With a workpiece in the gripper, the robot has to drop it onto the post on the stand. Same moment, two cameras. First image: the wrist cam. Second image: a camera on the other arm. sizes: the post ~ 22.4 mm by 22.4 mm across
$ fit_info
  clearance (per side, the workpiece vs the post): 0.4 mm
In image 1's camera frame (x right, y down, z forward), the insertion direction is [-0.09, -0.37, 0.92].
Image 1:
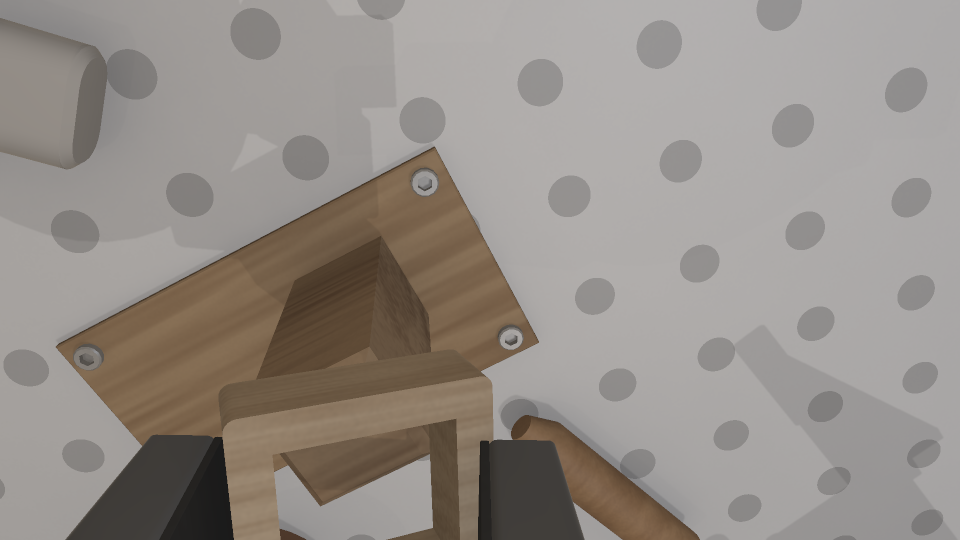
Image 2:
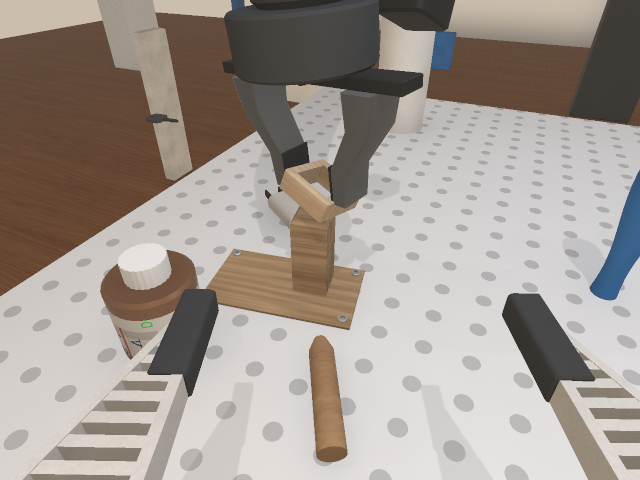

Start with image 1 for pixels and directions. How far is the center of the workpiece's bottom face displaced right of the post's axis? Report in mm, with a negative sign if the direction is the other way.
2.3

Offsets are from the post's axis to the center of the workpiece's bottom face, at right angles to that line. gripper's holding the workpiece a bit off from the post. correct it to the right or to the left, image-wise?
to the left

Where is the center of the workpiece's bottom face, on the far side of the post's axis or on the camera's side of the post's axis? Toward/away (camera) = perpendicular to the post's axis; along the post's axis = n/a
camera's side

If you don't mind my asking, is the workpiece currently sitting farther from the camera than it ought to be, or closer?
closer

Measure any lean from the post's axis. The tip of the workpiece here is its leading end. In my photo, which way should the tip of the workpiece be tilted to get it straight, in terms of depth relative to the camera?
Toward the camera

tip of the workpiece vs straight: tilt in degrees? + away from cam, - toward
+12°

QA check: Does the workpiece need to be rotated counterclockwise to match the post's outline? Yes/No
Yes
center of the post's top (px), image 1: (342, 437)
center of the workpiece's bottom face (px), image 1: (353, 475)
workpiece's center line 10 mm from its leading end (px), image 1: (370, 510)
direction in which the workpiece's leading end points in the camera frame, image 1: [-0.38, -0.19, 0.91]
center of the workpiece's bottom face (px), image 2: (318, 197)
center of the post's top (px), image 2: (313, 213)
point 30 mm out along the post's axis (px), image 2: (312, 167)
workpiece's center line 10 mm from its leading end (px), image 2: (323, 183)
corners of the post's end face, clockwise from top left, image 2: (302, 203), (332, 207), (324, 224), (293, 219)
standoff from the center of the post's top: 11.3 mm
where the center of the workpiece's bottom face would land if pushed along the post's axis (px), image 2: (318, 214)
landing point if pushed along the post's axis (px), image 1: (358, 429)

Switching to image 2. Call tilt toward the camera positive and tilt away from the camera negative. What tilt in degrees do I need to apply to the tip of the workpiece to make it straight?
+5°

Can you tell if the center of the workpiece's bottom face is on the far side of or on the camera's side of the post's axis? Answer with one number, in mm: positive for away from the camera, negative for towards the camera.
-0.7
